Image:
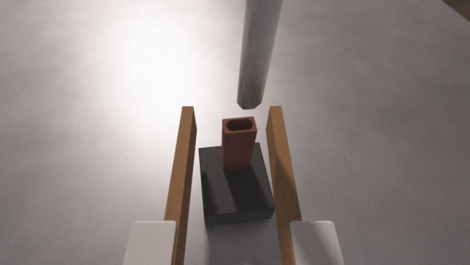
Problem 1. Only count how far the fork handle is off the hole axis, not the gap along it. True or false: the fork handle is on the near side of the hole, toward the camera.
False
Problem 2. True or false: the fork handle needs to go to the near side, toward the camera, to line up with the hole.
True
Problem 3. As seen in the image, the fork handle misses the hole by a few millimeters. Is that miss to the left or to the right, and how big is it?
To the right, 3 mm
